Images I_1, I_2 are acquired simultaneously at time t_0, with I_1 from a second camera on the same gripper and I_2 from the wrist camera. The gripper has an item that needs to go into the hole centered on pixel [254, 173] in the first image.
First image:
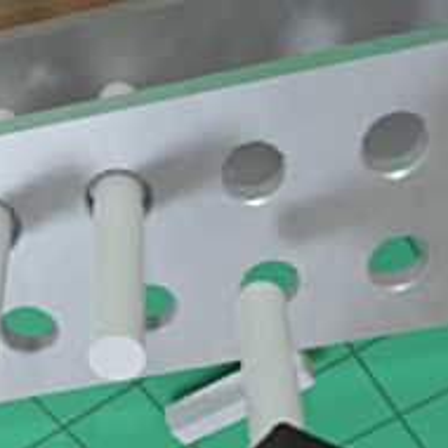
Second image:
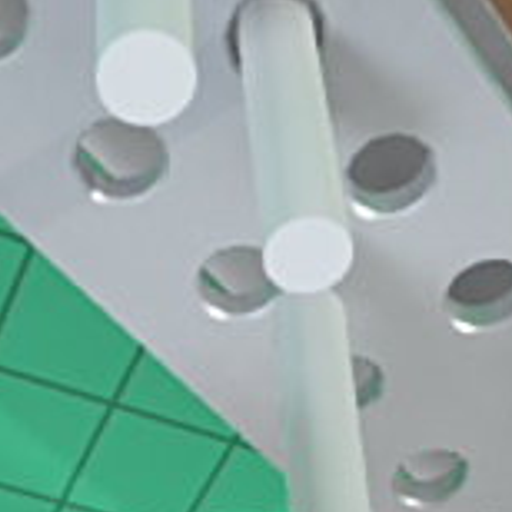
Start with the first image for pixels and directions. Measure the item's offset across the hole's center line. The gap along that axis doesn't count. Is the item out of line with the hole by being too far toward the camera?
No
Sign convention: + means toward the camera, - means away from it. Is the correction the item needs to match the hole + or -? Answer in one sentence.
The correction is +.
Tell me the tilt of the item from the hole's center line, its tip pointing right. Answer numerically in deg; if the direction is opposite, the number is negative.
0.0
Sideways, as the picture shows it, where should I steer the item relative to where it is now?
Further right
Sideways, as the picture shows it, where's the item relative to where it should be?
Too far left
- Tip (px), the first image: (260, 299)
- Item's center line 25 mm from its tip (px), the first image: (274, 411)
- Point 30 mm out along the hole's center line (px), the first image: (270, 289)
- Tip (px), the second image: (307, 310)
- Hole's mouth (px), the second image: (390, 177)
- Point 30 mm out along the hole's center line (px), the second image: (426, 341)
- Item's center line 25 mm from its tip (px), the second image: (324, 465)
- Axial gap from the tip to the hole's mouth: 16.1 mm
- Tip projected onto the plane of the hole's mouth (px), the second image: (296, 226)
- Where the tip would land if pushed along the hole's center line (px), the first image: (252, 240)
